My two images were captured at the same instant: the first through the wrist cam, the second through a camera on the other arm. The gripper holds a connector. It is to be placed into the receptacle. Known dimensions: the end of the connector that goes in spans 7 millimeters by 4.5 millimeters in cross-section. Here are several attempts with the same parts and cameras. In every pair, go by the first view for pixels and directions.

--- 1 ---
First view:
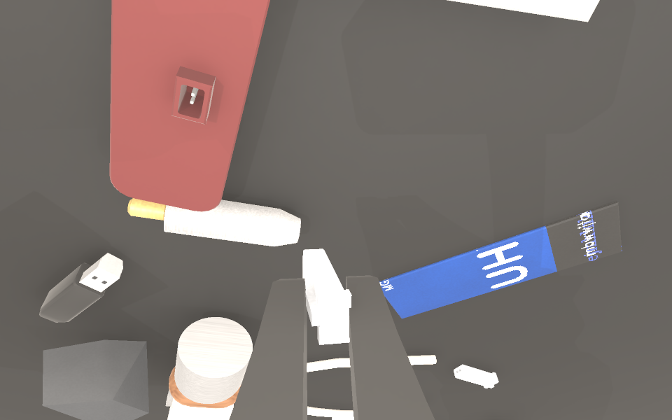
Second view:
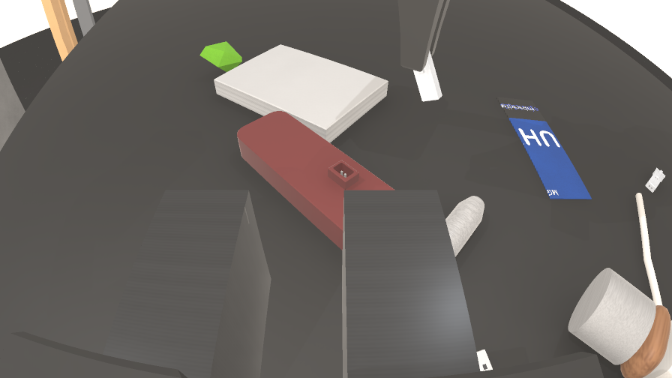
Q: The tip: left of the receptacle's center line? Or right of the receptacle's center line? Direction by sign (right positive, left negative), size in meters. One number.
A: 0.030
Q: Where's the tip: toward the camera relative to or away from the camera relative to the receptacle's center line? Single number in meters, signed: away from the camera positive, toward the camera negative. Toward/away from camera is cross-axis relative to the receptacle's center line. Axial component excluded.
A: 0.017
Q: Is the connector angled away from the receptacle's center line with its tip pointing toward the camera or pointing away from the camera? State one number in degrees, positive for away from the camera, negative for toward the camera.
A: 30
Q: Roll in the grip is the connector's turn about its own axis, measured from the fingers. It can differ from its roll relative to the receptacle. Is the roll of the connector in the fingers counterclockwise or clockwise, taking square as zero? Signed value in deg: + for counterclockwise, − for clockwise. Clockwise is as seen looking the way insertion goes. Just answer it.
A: -4
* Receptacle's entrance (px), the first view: (191, 102)

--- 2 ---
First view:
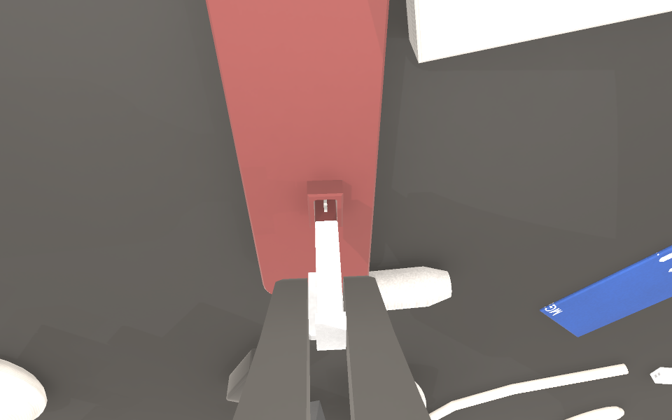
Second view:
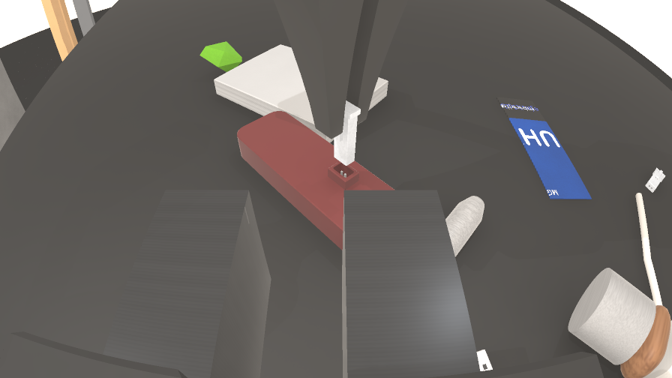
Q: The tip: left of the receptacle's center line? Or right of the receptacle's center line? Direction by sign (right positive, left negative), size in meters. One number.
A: 0.000
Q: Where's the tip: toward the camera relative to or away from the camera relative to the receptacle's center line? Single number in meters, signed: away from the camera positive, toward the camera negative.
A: 0.000
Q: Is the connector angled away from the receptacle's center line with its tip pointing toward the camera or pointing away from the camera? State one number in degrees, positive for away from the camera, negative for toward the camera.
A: 0
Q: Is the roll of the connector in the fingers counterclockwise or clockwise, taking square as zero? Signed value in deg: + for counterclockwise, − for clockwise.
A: 0
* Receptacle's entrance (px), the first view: (325, 212)

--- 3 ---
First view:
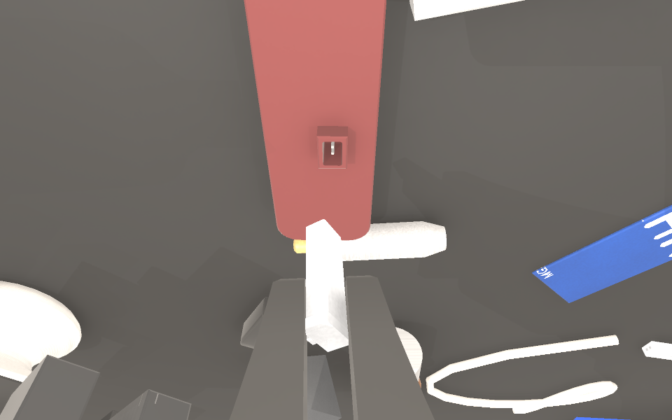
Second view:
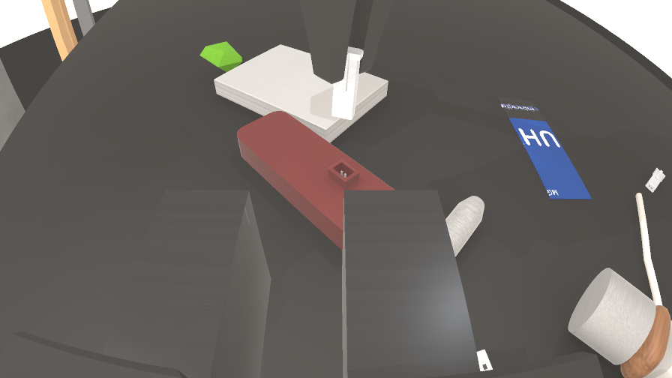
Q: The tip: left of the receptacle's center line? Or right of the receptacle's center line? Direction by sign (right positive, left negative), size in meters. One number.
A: -0.001
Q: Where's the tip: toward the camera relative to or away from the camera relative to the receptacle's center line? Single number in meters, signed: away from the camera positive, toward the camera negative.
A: 0.000
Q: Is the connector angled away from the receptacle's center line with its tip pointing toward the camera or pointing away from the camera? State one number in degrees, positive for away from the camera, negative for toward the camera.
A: 1
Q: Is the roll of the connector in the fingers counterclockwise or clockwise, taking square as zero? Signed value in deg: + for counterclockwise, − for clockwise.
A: 30
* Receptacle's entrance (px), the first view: (332, 154)
